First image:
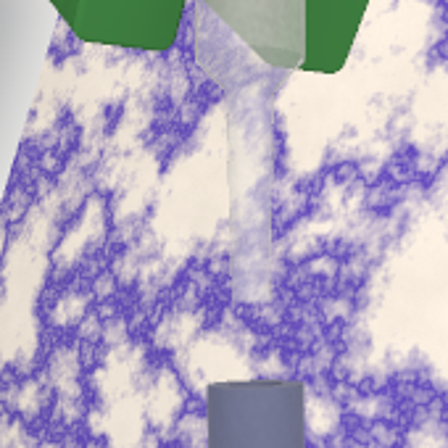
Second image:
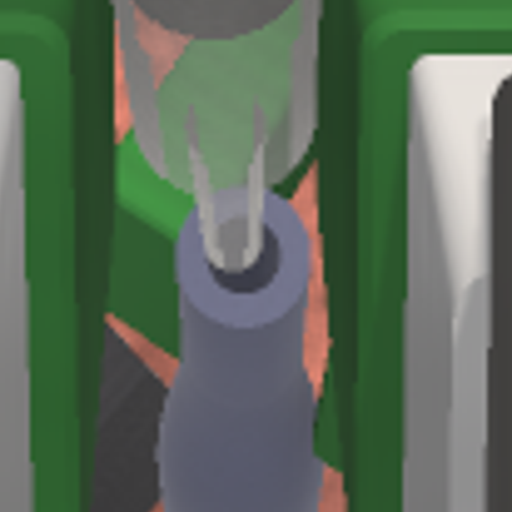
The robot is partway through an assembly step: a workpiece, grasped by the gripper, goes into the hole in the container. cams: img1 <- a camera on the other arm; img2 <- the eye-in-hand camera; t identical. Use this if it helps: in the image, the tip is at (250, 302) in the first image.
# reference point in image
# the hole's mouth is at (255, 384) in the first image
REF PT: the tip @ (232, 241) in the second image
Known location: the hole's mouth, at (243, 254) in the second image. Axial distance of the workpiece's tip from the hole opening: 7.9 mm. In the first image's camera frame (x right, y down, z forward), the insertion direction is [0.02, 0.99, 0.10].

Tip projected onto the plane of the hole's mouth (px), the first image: (252, 382)
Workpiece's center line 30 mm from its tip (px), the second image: (220, 54)
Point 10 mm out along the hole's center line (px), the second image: (244, 204)
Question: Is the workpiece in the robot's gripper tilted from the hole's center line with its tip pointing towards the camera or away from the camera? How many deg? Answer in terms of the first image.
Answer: Towards, 1 degree
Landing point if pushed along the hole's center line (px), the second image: (232, 280)
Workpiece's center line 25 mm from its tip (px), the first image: (249, 40)
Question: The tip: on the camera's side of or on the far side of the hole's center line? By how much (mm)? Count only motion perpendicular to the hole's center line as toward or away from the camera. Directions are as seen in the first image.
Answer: Far side, 1.8 mm
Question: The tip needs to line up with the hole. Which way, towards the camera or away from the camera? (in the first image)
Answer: Towards
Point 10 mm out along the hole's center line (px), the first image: (252, 280)
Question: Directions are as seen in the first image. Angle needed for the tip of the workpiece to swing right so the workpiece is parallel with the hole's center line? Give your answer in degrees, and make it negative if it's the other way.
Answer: 1
